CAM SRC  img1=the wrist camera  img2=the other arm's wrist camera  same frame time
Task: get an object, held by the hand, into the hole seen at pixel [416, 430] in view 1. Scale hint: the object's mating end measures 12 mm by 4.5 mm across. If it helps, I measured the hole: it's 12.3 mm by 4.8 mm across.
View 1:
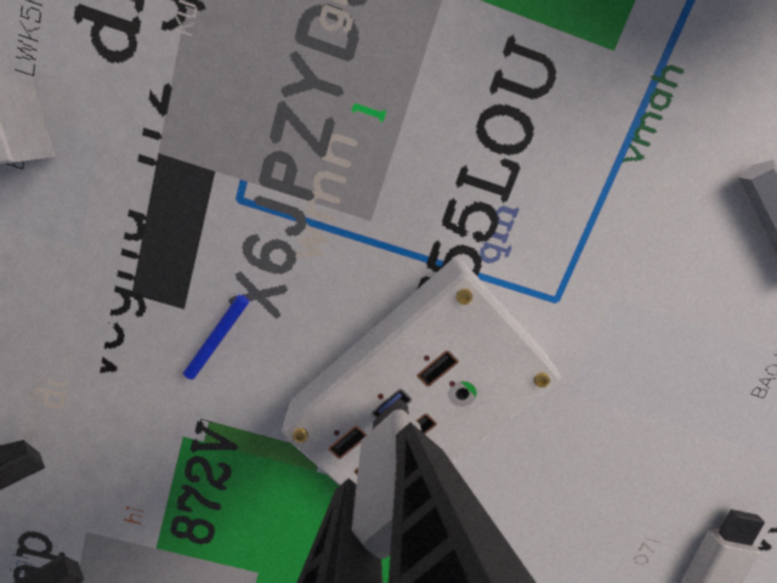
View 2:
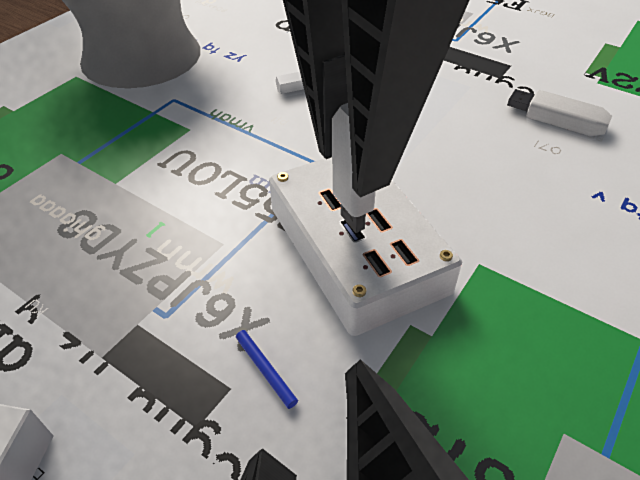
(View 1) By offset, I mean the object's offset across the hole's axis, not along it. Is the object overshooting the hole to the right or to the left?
left
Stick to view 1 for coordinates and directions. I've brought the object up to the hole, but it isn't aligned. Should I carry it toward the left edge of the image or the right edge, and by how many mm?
The right edge, 8.0 mm
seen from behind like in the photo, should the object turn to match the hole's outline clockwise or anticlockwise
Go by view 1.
clockwise
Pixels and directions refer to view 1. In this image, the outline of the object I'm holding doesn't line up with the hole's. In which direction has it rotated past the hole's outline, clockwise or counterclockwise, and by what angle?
Counterclockwise, 3°.
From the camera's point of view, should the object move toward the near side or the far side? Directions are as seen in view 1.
Toward the far side.
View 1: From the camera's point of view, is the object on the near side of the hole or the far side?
The near side.
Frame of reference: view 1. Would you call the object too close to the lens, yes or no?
Yes
